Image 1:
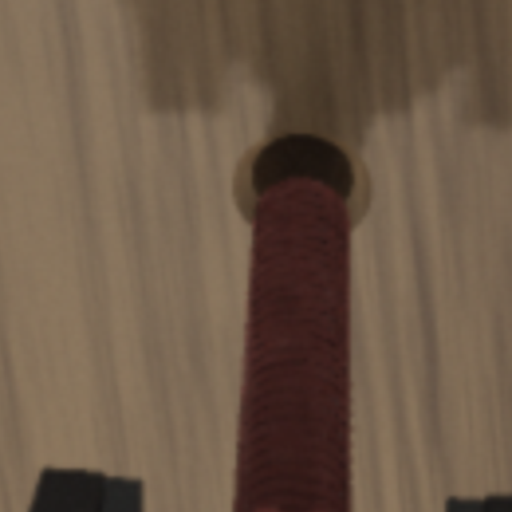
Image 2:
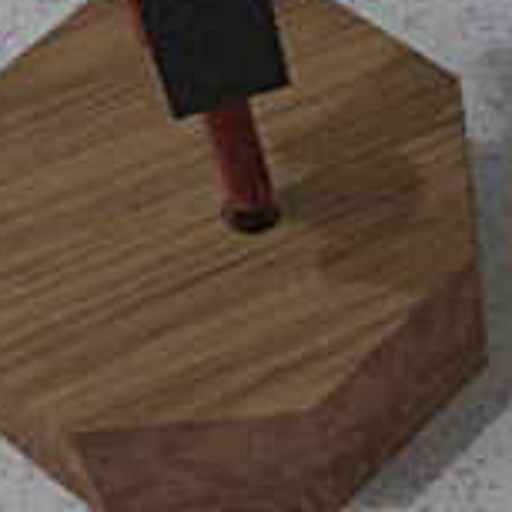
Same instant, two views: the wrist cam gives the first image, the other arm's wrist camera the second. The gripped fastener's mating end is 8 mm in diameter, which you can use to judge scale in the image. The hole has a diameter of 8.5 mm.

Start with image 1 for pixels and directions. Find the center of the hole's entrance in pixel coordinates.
(302, 188)

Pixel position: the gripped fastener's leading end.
(301, 217)

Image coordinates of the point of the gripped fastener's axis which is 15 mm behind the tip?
(297, 348)

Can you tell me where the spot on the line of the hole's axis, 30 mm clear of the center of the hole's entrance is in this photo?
(293, 464)

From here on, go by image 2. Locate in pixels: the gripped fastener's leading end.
(250, 194)

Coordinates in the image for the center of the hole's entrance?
(255, 208)

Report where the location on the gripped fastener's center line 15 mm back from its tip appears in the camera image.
(232, 133)

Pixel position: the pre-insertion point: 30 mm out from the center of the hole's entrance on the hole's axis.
(218, 83)

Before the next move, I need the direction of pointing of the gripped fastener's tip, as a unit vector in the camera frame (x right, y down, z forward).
[0.05, 0.46, 0.89]

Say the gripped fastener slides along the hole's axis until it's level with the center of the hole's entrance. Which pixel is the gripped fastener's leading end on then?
(254, 208)

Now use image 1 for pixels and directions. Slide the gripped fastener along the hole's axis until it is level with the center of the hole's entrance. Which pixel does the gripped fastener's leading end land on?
(302, 188)

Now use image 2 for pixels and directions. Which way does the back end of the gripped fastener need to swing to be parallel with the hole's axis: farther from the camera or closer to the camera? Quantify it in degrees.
0 deg
